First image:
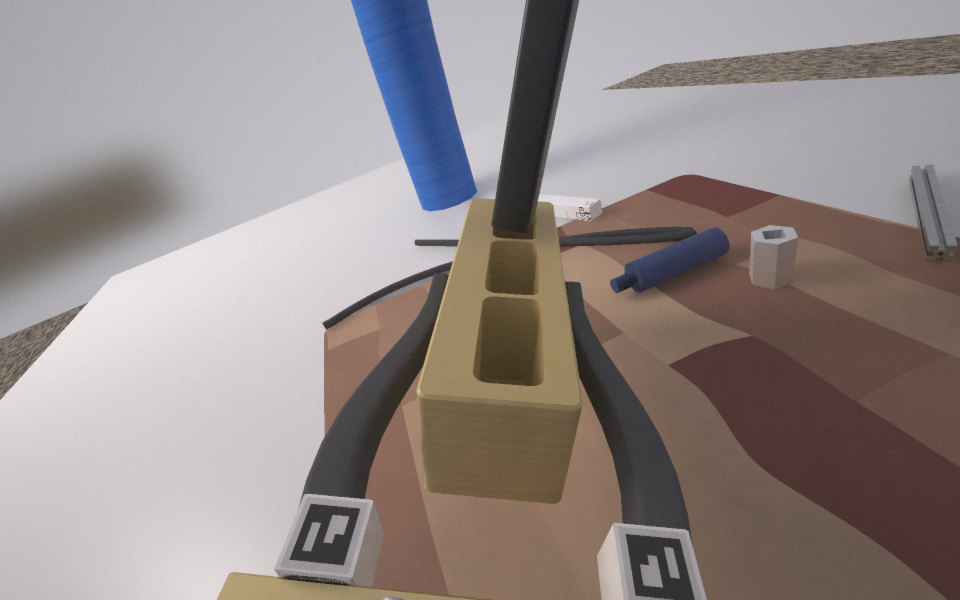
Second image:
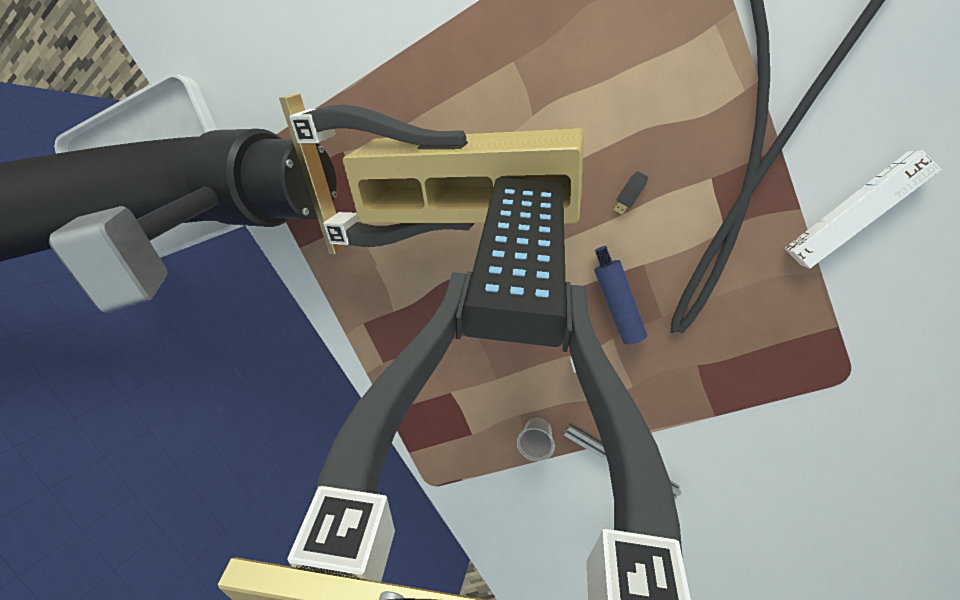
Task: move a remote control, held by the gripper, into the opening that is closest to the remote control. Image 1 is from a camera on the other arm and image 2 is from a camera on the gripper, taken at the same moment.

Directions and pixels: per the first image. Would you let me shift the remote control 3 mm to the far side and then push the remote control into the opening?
No. Swing the remote control's tail end 6 degrees left and 5 degrees to the near side, pivoting on its tip. Turn it 8 degrees counterclockwise, as seen from its tail end. Then make that move, and slide it straight in.
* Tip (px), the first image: (515, 216)
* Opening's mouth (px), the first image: (515, 219)
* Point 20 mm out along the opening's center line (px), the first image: (518, 179)
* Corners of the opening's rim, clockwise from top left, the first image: (496, 202), (535, 204), (537, 240), (491, 237)
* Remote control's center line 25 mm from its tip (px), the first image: (524, 163)
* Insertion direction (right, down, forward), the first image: [-0.02, 0.83, 0.56]
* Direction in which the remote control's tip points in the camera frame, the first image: [-0.13, 0.86, 0.50]
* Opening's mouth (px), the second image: (533, 192)
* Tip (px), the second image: (527, 193)
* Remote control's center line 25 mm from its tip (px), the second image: (525, 214)
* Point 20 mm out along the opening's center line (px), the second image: (528, 205)
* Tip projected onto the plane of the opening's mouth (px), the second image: (528, 192)
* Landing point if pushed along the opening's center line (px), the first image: (514, 221)
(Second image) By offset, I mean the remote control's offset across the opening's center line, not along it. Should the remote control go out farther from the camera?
No
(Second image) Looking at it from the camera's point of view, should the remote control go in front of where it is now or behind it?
front
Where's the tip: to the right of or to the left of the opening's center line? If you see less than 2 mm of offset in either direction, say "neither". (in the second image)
Left
